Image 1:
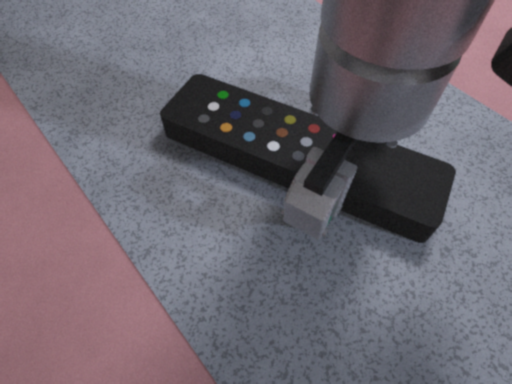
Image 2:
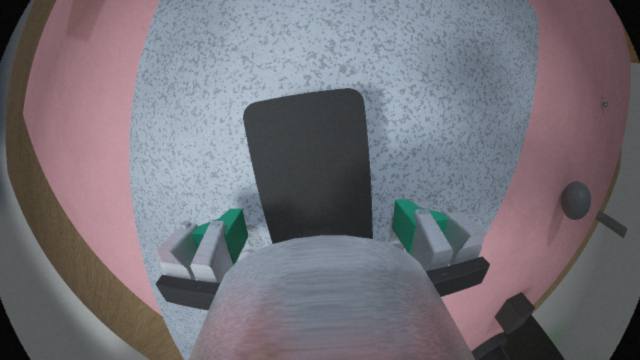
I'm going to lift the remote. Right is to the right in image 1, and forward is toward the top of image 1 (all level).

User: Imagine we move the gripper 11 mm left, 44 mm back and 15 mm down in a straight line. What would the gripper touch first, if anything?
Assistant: The remote
